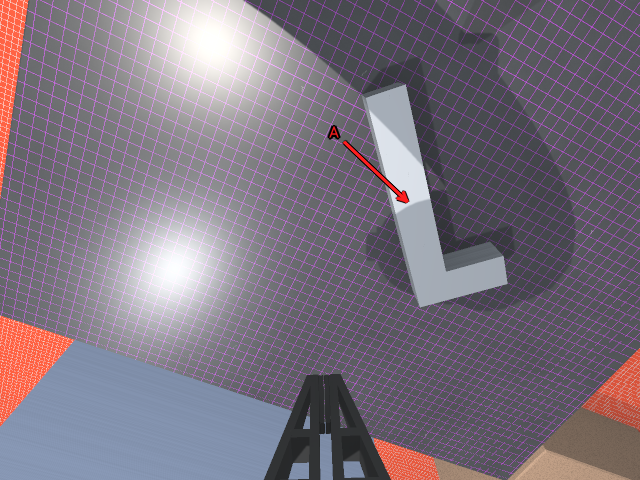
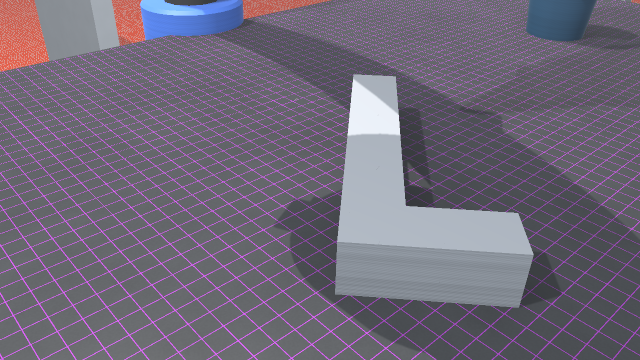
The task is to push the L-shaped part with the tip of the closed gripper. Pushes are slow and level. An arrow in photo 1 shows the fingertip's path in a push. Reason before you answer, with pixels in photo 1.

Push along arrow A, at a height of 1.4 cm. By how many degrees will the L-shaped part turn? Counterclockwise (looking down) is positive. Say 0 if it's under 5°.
Center of mass: [423, 218]
Path: [344, 142] to [406, 200]
Looking along the push, its line passes 0.1 cm left of the center of mass.
The fingertip meets that side 60° from head-on, so it slides along it, and the force ends up left of the center of mass.
That turns it clockwise.
Answer: -14
